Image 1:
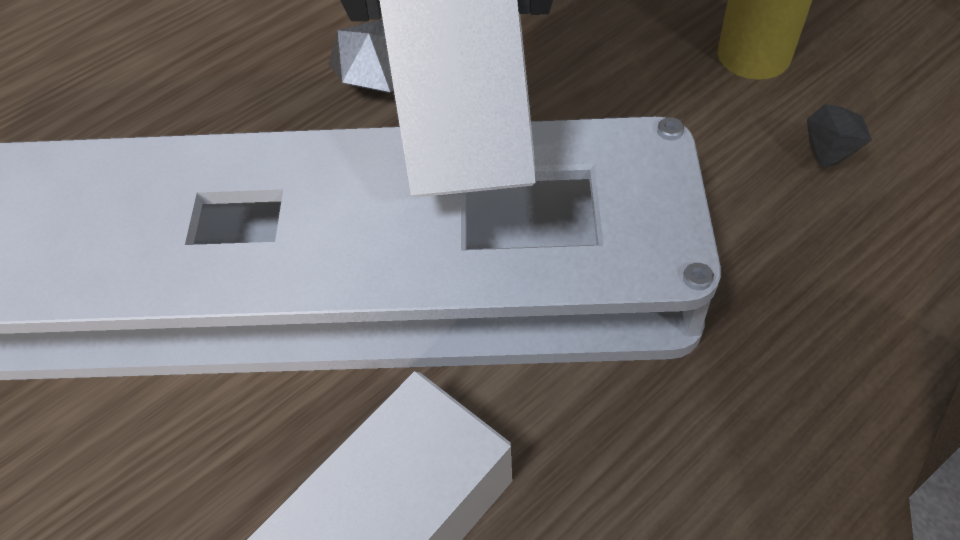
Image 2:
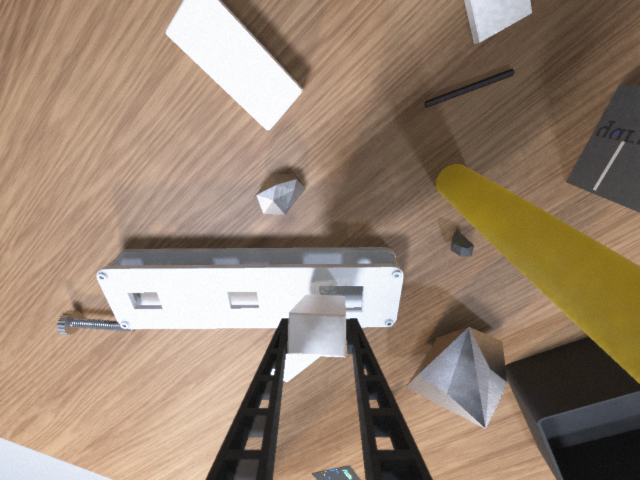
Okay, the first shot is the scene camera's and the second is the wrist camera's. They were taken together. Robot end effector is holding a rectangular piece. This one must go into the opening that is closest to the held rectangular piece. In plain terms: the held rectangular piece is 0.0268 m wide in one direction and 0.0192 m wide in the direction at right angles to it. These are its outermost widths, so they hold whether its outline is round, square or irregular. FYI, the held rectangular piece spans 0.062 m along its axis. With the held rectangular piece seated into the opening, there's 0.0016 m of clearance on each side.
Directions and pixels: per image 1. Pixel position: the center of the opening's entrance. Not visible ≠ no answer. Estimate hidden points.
[529, 205]
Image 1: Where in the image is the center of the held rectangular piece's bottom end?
[475, 179]
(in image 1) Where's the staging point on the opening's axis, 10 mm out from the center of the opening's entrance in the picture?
[529, 177]
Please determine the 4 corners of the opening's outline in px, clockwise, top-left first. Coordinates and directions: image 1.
[465, 171], [590, 166], [598, 241], [465, 246]
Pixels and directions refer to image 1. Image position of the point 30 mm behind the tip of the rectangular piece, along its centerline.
[458, 43]
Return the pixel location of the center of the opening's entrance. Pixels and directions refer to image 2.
[341, 299]
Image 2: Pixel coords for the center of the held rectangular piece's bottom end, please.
[324, 309]
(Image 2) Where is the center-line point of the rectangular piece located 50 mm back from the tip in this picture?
[318, 328]
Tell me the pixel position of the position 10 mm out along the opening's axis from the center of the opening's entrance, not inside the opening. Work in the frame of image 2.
[342, 309]
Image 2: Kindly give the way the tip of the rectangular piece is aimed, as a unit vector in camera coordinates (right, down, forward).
[0.08, 0.05, 1.00]
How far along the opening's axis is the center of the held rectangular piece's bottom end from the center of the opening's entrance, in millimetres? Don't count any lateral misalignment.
9.8 mm
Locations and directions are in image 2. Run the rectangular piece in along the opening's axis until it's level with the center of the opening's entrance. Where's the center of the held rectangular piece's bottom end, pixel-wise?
[324, 299]
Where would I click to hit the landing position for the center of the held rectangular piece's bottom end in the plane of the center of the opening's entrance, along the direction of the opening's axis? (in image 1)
[477, 207]
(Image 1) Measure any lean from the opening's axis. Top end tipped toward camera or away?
away
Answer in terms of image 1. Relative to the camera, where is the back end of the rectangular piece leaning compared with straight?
Away from the camera
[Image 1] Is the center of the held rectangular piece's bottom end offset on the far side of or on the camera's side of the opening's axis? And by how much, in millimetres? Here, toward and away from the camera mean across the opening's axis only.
Far side, 0.2 mm
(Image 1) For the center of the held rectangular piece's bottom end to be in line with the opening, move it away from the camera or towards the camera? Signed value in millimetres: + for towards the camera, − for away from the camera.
0.2
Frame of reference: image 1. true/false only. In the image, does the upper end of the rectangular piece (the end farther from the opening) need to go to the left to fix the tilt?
false
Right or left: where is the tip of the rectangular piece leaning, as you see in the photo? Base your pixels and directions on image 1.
right
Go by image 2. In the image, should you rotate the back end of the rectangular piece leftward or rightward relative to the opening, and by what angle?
Rightward, 2°
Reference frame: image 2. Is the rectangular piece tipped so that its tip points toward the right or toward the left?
Its tip points toward the right.
